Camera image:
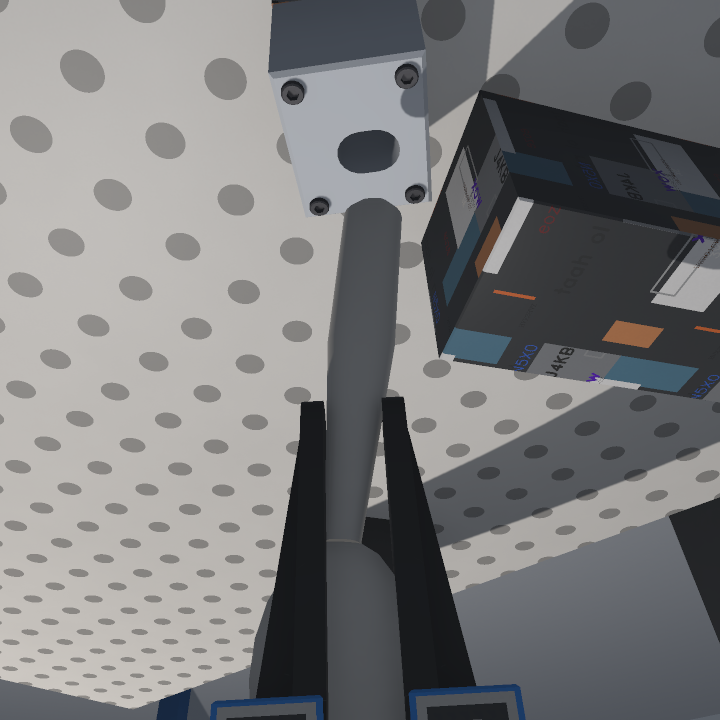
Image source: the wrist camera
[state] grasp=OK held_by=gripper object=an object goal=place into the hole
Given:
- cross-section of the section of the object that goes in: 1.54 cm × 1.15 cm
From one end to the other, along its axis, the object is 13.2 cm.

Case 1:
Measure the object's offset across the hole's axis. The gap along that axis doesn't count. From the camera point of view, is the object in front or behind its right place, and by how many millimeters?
In front, 3 mm
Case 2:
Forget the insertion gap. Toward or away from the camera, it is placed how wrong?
Too much toward the camera
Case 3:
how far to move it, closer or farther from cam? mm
farther, 3 mm
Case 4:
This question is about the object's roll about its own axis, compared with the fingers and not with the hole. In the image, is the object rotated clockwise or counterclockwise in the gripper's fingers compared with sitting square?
counterclockwise
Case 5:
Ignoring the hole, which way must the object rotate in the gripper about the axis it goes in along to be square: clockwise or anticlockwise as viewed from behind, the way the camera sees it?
clockwise
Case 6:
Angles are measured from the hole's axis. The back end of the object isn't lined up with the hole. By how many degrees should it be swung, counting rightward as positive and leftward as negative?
+7°
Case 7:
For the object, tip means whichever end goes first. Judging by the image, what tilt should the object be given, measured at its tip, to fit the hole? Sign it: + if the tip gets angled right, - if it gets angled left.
-7°
